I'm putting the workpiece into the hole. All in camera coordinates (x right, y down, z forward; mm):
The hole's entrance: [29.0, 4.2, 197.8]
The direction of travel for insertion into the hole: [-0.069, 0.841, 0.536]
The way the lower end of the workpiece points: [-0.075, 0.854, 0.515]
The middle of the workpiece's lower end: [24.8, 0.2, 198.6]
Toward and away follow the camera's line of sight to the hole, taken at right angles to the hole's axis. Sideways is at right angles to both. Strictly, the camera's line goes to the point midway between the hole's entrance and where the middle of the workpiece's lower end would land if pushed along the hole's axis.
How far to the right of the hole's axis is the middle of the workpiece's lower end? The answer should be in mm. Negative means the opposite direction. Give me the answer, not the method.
-5
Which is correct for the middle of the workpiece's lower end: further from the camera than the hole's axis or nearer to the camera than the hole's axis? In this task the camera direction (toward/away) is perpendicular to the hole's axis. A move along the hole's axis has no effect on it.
Further
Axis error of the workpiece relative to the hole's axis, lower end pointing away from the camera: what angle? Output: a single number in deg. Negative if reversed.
-1
